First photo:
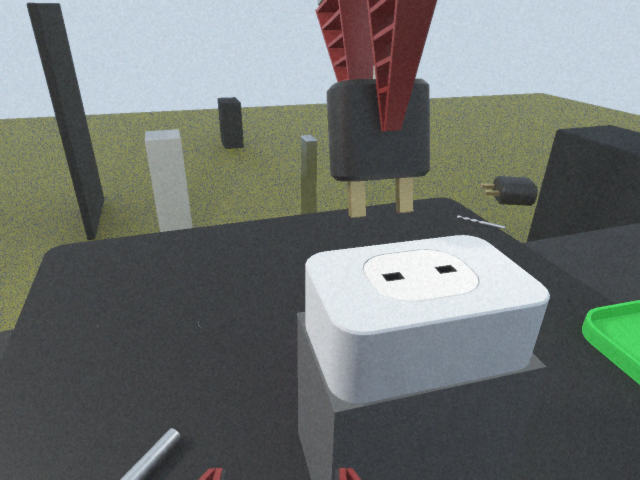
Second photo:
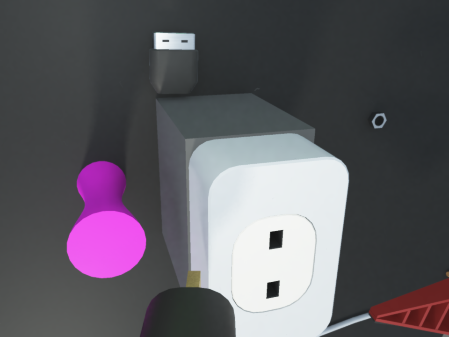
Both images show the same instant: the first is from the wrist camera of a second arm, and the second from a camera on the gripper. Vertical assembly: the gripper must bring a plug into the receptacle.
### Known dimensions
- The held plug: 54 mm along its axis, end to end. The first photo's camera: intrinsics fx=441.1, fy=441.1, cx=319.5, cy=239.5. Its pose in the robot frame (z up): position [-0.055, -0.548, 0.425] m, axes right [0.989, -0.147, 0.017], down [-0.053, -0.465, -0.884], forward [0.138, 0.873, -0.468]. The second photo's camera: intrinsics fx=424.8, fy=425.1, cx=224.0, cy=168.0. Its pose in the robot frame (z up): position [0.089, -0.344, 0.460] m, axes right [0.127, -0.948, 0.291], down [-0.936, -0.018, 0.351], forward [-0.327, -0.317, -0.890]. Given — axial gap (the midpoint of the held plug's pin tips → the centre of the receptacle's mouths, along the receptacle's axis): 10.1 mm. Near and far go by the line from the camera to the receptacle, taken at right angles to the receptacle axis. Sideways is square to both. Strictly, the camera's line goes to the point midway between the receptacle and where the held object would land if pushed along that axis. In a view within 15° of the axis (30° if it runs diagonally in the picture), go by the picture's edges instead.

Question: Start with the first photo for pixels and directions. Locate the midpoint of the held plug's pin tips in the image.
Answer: (381, 214)
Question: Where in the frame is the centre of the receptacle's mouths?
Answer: (419, 272)
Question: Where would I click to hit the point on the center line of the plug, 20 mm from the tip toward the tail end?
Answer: (380, 167)
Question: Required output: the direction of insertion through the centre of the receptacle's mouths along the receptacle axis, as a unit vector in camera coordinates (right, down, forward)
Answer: [-0.02, 0.88, 0.47]
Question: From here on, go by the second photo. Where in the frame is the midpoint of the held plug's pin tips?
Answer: (195, 305)
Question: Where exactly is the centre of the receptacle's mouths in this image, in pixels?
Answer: (274, 265)
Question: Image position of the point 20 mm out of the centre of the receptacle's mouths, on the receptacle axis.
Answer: (298, 298)
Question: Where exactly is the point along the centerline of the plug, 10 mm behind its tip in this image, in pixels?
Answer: (193, 326)
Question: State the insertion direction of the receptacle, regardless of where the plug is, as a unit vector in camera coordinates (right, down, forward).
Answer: [-0.29, -0.35, 0.89]
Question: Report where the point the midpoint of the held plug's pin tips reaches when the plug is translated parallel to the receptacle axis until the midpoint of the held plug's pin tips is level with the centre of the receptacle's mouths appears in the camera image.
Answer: (188, 287)
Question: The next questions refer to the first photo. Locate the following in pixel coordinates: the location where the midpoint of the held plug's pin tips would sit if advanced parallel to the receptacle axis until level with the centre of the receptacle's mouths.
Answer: (379, 235)
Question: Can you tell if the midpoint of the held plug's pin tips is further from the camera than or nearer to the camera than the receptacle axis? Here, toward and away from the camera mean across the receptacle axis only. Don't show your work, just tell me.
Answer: further
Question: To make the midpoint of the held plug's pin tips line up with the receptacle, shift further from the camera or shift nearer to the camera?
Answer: nearer
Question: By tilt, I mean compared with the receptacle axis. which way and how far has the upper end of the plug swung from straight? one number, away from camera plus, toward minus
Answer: +15°
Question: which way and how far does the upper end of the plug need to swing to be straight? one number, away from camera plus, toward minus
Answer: -15°
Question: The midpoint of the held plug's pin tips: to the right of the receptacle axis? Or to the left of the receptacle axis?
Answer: left
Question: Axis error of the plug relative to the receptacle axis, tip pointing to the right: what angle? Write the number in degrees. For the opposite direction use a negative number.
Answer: 7
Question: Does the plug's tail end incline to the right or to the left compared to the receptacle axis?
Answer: left
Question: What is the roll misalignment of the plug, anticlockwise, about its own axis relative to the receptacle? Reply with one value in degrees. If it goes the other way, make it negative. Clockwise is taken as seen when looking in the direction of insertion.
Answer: 1
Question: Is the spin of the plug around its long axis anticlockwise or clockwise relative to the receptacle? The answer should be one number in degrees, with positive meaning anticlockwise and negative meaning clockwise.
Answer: 1
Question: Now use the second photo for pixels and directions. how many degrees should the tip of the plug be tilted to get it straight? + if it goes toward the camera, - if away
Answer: +7°
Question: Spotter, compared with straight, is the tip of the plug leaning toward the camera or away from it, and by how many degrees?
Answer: Away from the camera, 7°
